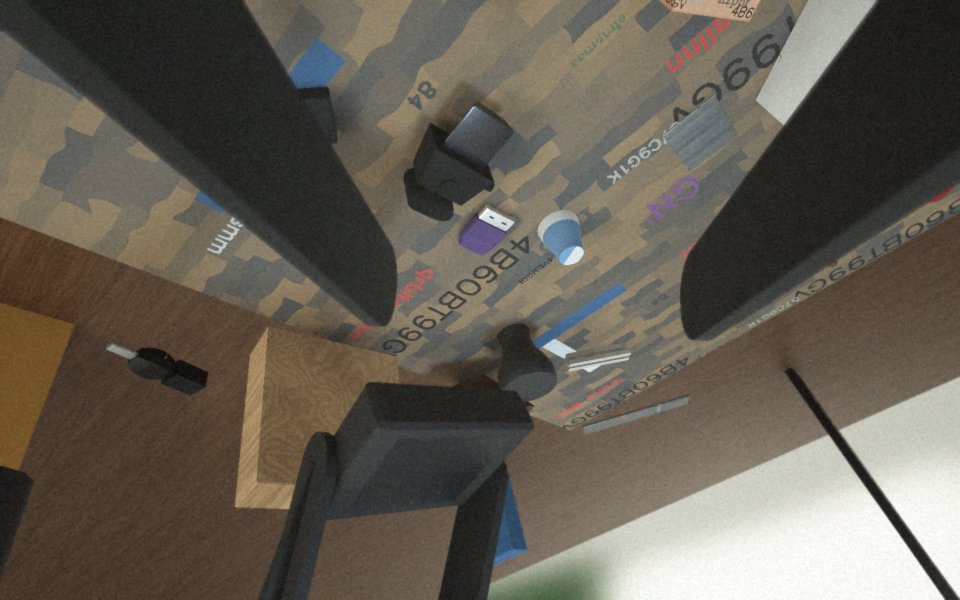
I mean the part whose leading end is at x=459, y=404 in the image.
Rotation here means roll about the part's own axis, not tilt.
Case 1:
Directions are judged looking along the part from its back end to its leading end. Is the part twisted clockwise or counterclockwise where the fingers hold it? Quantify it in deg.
clockwise, 7 degrees
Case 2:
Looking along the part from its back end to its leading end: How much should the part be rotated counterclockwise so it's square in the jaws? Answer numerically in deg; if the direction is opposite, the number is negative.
7
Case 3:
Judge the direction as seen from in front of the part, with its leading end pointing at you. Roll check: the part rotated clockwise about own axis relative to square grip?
no
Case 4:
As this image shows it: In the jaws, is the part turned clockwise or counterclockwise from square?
counterclockwise
